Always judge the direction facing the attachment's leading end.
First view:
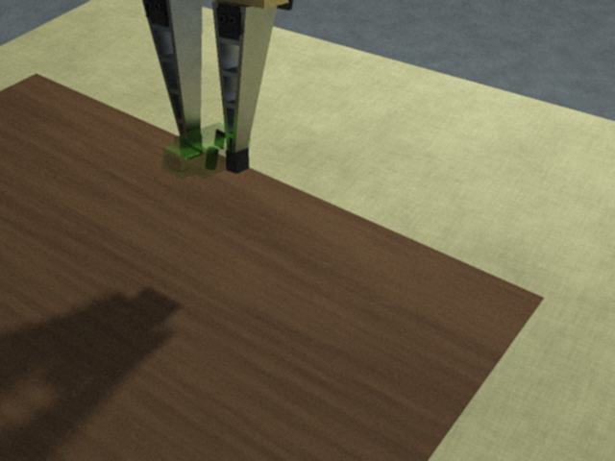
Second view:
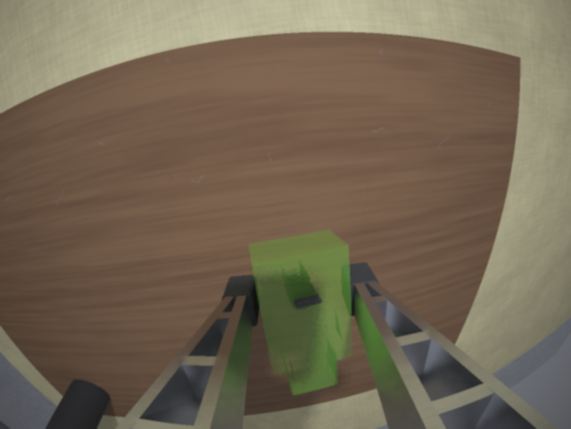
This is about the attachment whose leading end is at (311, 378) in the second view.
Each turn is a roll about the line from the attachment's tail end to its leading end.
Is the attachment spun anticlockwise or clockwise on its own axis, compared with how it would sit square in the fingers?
clockwise
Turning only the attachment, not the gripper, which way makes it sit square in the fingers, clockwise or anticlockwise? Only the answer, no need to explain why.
anticlockwise
